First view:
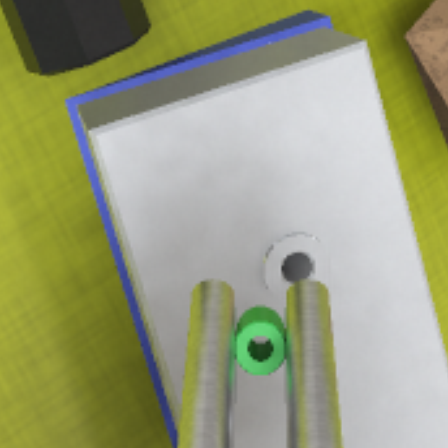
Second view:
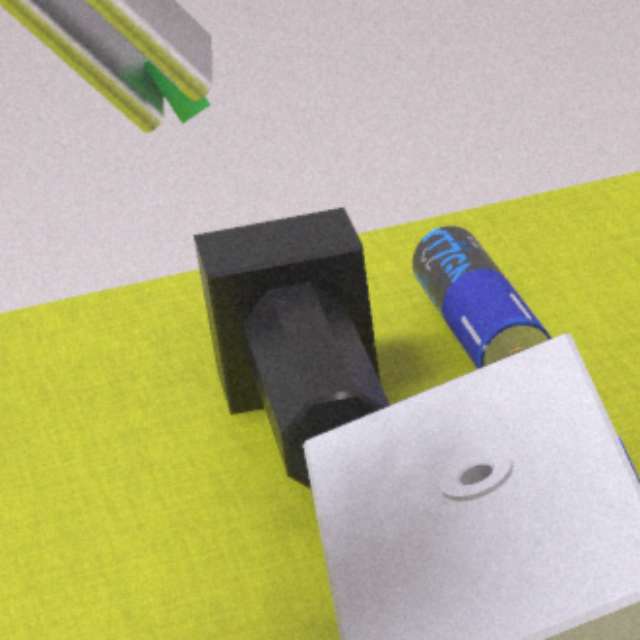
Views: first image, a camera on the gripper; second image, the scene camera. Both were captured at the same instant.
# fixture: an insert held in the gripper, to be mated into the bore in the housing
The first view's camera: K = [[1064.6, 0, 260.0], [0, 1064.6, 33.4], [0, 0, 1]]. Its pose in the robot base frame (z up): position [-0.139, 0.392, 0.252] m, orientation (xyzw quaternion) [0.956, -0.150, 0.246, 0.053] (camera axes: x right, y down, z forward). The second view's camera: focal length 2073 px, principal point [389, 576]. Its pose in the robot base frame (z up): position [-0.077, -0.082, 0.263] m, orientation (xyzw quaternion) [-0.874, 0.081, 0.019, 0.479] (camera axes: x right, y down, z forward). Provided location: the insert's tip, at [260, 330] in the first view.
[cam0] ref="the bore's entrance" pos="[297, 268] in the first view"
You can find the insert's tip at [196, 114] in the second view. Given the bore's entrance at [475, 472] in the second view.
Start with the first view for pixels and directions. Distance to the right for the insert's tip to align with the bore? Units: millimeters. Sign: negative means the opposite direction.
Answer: 31.1
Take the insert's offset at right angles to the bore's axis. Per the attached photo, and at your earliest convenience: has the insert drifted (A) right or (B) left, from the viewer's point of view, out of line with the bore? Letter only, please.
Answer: B
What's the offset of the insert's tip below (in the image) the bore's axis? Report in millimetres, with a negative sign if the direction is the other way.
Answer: -21.6
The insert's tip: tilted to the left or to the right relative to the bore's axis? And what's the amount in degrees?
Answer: Right, 14°
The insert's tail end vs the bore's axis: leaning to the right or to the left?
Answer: Left
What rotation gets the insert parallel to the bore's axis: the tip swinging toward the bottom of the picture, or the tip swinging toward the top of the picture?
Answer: Up
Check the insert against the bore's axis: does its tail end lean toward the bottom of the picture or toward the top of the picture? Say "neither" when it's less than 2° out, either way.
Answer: Up
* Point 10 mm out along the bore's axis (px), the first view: [310, 283]
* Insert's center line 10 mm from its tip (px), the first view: [260, 342]
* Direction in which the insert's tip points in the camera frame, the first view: [0.00, 0.11, 0.99]
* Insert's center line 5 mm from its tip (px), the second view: [182, 93]
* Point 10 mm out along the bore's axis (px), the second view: [458, 434]
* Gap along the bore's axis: 85.3 mm
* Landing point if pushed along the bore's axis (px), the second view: [354, 450]
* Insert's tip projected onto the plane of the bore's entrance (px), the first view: [163, 185]
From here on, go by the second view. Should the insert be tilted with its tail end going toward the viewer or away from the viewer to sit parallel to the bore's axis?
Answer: Toward
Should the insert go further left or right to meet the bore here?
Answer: right
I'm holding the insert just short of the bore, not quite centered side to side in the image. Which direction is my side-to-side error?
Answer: Leftward.
